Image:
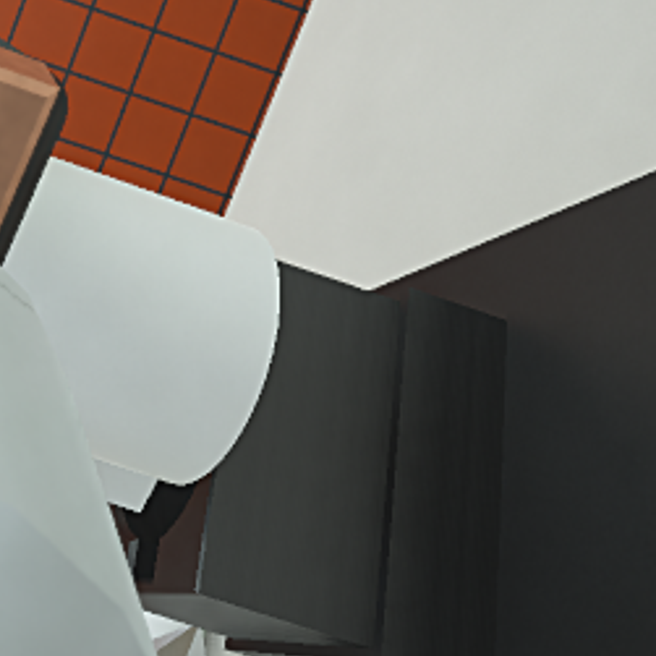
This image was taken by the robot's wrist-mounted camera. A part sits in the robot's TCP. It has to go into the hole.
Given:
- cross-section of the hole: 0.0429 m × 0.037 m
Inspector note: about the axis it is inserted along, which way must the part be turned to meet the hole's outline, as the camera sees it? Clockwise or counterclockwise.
counterclockwise
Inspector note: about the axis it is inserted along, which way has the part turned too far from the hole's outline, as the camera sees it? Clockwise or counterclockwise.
clockwise
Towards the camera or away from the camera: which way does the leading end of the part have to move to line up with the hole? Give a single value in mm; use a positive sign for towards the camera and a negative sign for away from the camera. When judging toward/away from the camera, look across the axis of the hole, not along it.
-34.7
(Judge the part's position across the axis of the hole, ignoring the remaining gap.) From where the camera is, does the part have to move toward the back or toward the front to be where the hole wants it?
back
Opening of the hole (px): (162, 428)
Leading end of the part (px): (205, 352)
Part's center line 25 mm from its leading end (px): (37, 294)
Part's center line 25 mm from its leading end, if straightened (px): (36, 296)
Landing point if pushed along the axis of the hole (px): (279, 376)
